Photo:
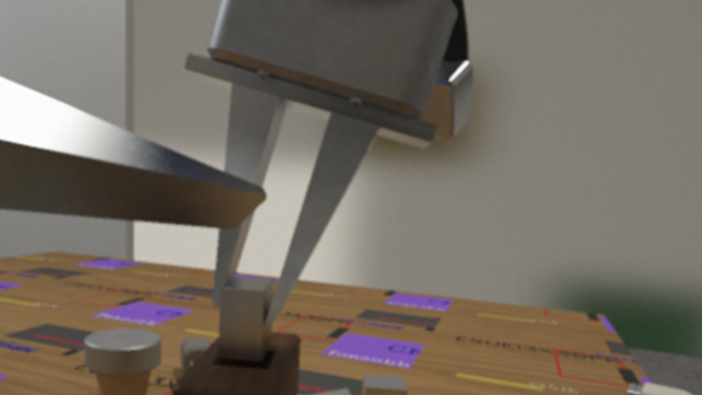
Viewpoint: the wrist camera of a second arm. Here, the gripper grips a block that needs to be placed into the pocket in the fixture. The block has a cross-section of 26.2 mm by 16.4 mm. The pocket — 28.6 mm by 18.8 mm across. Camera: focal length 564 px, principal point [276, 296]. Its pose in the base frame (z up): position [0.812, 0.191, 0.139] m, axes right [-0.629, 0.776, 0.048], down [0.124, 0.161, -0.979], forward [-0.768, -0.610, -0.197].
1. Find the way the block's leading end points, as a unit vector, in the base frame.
[0.00, 0.00, -1.00]
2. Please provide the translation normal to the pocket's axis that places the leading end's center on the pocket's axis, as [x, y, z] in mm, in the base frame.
[-0.2, 0.6, 0.0]
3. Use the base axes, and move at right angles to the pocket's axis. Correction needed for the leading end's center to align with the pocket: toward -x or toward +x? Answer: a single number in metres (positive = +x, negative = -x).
0.000
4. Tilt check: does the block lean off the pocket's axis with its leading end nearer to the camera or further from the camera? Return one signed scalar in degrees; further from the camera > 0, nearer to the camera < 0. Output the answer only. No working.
0
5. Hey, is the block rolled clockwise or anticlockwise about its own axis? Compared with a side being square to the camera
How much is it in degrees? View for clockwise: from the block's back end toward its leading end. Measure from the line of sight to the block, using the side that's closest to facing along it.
Clockwise, 10°
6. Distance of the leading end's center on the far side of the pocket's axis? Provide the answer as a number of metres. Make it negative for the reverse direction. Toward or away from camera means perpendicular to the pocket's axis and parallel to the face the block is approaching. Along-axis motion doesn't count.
0.000
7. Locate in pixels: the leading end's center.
[246, 350]
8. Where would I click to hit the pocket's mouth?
[247, 354]
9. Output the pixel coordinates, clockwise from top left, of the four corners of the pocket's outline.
[232, 343], [275, 346], [264, 368], [215, 363]
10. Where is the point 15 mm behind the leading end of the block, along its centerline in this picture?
[247, 313]
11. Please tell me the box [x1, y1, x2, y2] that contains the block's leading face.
[218, 340, 271, 362]
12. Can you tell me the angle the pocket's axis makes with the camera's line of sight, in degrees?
73°
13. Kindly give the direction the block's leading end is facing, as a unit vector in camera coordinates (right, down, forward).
[-0.05, 0.98, 0.20]
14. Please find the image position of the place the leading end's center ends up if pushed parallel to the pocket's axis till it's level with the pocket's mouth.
[246, 354]
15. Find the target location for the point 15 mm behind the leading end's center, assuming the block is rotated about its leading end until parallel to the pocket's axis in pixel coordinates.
[247, 313]
